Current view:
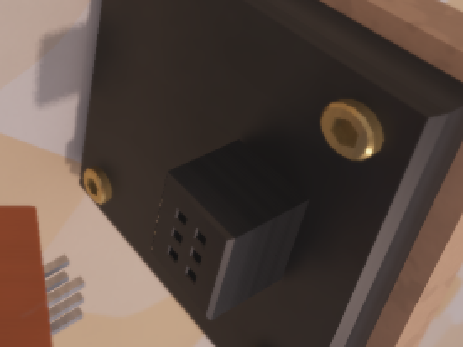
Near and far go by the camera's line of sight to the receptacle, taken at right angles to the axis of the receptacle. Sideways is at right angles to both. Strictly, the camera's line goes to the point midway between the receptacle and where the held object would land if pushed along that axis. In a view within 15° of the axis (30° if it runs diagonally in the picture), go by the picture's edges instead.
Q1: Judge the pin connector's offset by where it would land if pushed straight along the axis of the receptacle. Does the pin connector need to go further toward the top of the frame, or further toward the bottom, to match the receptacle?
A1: Further toward the bottom

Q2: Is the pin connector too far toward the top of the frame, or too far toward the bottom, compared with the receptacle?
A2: Too far toward the top

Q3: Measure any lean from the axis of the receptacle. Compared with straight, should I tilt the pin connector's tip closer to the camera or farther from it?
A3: Farther from the camera.

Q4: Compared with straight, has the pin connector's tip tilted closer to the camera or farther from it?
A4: Closer to the camera.

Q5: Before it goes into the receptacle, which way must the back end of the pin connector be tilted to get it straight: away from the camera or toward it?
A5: The back end must be tilted 5° toward the camera.

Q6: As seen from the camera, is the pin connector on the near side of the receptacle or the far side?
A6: far

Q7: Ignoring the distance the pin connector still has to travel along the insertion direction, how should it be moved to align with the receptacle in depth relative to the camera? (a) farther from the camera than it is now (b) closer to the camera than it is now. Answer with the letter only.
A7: b

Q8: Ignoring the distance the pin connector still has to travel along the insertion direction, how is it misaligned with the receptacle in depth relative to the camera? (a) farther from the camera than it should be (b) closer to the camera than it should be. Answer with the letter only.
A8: a
